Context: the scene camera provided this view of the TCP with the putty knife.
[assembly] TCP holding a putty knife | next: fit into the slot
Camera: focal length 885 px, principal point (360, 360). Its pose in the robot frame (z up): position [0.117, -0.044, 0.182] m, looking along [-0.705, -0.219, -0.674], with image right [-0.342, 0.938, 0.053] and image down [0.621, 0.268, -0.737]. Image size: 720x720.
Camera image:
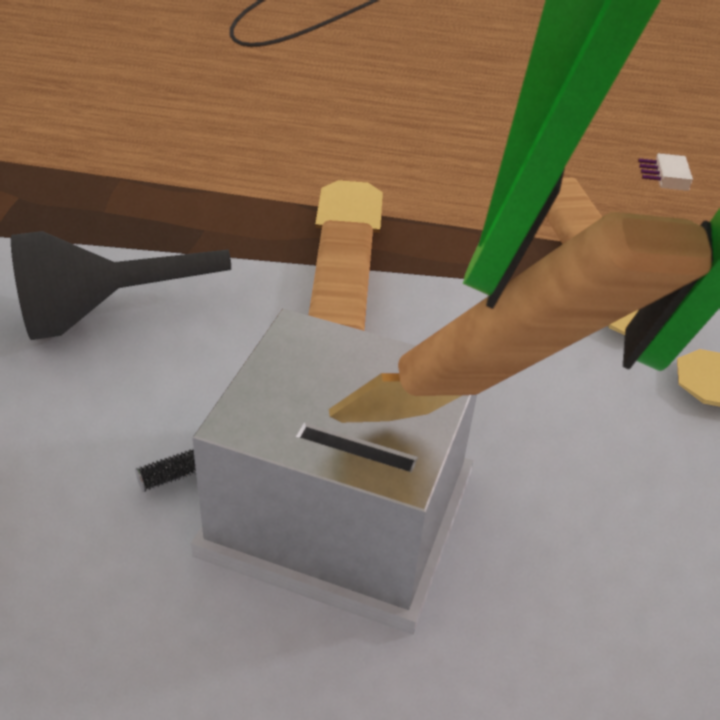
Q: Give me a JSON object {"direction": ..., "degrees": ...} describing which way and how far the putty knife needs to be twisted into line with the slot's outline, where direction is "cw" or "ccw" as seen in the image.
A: {"direction": "cw", "degrees": 35.4}
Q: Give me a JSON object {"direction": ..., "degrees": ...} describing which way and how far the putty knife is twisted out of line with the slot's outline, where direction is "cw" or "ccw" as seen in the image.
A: {"direction": "ccw", "degrees": 35.4}
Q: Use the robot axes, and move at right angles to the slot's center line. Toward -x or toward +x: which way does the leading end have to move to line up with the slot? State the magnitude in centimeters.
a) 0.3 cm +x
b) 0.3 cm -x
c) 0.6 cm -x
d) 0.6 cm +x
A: d
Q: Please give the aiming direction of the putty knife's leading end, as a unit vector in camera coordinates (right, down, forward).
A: [-0.42, 0.31, 0.85]
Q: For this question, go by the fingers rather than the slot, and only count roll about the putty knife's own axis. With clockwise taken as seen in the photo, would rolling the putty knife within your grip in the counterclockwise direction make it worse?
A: Yes
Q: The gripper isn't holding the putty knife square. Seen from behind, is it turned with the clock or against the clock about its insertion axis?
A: It's turned against the clock.
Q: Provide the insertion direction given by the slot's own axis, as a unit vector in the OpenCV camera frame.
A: [-0.05, 0.74, 0.67]
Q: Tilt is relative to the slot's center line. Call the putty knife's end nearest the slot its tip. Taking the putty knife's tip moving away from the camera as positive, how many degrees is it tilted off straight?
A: 25.4°
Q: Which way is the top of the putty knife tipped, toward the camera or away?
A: toward
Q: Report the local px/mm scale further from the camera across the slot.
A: 3.0
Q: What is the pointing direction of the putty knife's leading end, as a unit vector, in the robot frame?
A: [-0.26, -0.50, -0.83]
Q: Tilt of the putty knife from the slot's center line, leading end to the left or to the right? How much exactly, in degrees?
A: 23.6° left
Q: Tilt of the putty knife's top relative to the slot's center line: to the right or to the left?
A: right
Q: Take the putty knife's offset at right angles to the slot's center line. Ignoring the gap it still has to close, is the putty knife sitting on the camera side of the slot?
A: No
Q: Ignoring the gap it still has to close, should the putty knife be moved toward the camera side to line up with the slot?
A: Yes
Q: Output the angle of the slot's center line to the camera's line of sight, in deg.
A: 42.0
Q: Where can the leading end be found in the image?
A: (365, 420)
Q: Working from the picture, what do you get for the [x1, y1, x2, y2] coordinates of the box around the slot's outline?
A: [299, 424, 415, 470]
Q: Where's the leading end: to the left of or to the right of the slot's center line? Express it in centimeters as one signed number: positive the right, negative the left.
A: 0.2
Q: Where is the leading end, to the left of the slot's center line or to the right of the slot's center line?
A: right
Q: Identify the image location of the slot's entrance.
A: (356, 446)
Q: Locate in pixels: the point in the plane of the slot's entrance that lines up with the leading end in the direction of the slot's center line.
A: (364, 429)
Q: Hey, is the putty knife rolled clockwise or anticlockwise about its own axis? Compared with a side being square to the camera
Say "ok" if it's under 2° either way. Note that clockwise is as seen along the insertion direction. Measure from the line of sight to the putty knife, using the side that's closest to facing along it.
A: clockwise
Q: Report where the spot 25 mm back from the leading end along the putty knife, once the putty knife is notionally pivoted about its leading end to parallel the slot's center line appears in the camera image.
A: (371, 345)
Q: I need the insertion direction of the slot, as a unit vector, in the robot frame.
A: [0.00, 0.00, -1.00]
